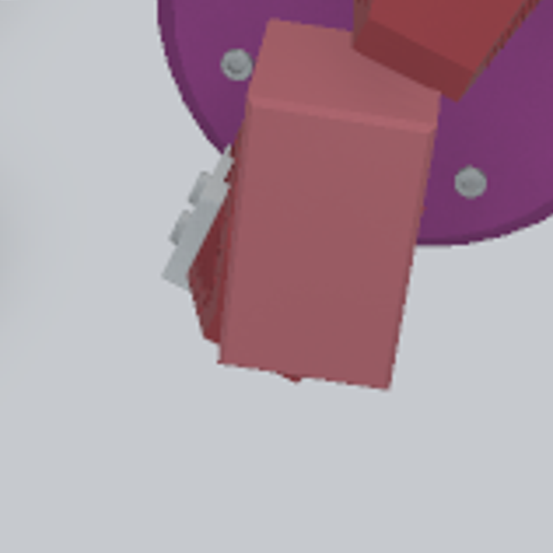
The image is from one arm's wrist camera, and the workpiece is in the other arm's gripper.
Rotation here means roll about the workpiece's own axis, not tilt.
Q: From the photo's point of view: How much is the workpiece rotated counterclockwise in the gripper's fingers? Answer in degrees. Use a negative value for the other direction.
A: 17
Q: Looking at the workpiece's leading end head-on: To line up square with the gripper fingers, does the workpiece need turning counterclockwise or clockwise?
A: clockwise
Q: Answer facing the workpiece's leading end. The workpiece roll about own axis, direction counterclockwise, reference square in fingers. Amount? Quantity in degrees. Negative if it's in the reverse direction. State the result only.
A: 17
